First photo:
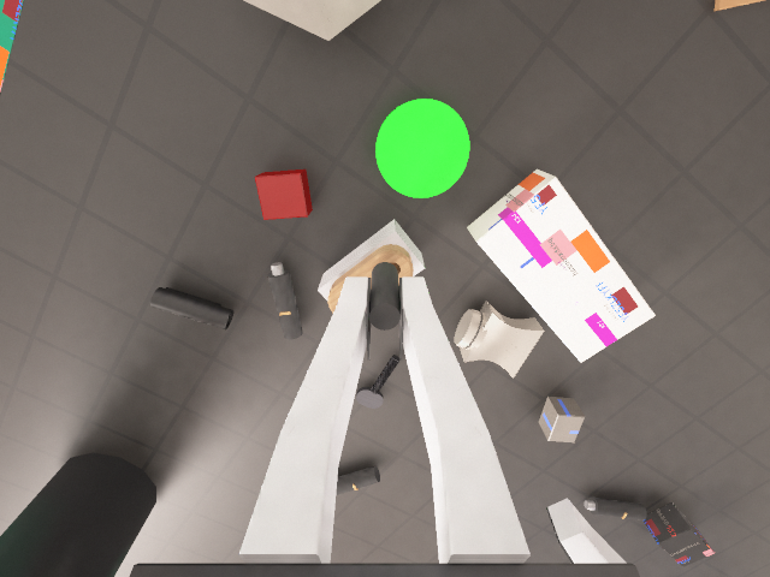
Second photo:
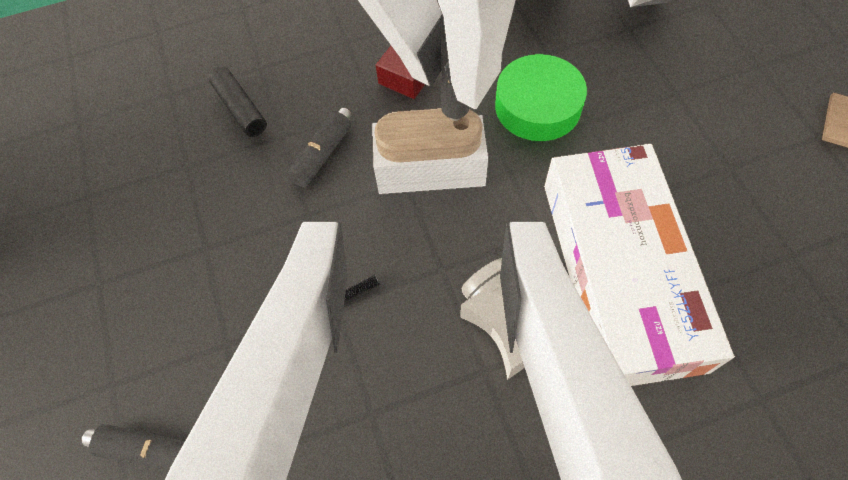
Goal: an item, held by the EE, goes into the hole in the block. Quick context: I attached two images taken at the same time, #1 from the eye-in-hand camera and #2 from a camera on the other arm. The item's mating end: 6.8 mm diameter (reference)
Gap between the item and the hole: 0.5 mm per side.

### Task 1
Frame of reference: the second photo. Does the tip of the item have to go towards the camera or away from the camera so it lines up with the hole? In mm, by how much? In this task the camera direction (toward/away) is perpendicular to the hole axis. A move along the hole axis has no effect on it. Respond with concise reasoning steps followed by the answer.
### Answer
The second photo: tip at [455, 115], hole at [461, 123]
The first photo: tip at [384, 269], hole at [392, 269]
Let g be the gap along the axis, d the offset away from the second photo's camera, and s the offset to the right in the second photo
s ≈ -3.0 mm
In the second photo it looks 3.3 mm out along the axis: 0.61 g + 0.79 d + 0.01 s = 3.3
In the first photo it looks -0.2 mm out along the axis: 0.38 g - 0.81 d - 0.45 s = -0.2
Solving: g = 1.9 mm, d = 2.8 mm
Answer: 2.8 mm towards
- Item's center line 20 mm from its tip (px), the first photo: [384, 286]
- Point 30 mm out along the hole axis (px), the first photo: [394, 296]
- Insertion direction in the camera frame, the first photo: [0.00, -0.43, 0.91]
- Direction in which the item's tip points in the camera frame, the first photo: [0.00, -0.43, 0.91]
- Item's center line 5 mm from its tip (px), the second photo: [455, 108]
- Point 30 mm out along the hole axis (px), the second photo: [462, 78]
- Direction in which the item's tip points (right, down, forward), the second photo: [0.04, 0.45, 0.89]
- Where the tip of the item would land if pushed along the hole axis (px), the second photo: [455, 118]
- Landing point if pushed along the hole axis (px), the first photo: [384, 268]
